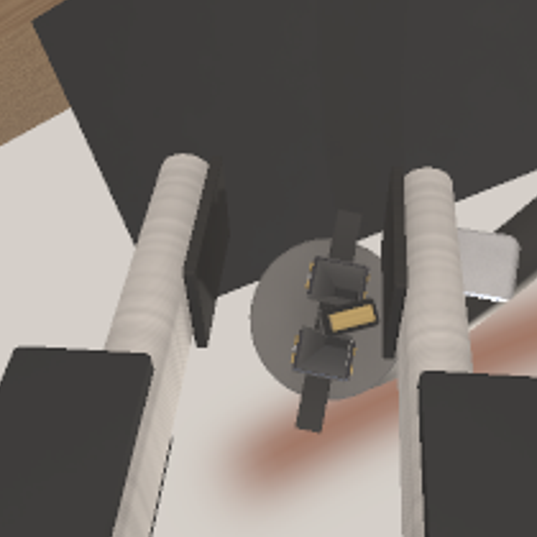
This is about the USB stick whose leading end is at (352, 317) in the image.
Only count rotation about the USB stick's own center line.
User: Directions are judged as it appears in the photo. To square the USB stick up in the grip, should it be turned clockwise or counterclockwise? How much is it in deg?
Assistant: clockwise, 25°

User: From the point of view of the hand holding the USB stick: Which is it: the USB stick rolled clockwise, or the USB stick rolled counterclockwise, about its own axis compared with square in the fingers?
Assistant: clockwise

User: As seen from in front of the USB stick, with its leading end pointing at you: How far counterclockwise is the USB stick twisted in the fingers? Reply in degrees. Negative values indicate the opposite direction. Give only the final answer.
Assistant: +25

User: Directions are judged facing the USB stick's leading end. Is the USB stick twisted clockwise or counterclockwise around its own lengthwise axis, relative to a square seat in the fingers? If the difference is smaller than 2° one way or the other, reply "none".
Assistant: counterclockwise
